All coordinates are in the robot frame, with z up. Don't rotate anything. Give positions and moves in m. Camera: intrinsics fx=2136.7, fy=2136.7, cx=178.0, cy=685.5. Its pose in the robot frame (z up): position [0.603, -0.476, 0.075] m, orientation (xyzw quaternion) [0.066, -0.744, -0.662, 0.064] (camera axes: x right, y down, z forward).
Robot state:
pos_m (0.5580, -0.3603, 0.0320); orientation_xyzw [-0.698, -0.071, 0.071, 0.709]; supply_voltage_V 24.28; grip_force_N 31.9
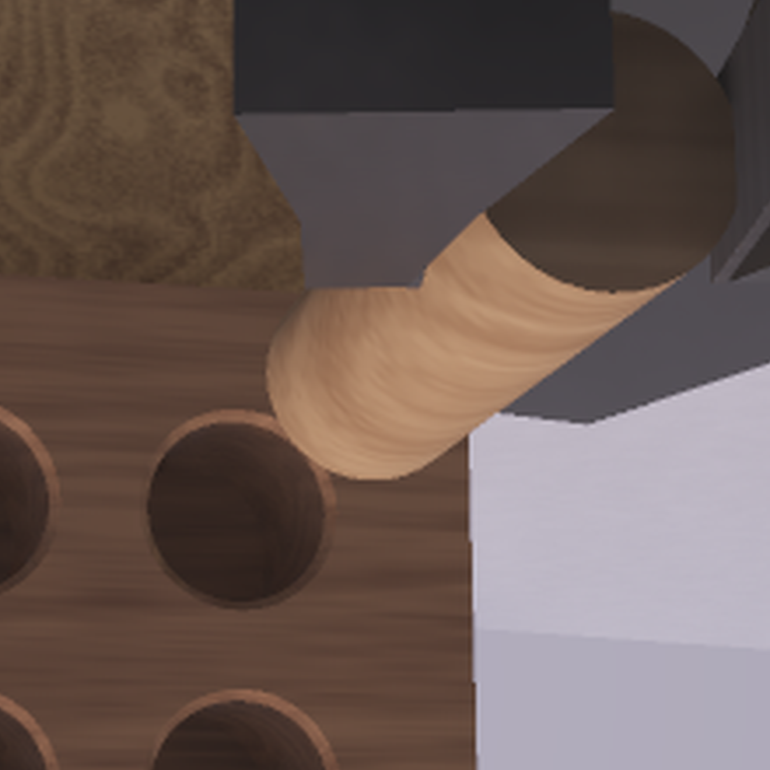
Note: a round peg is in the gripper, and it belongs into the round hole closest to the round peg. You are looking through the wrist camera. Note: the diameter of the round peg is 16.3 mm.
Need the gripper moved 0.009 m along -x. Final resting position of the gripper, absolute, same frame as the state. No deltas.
(0.5490, -0.3603, 0.0320)
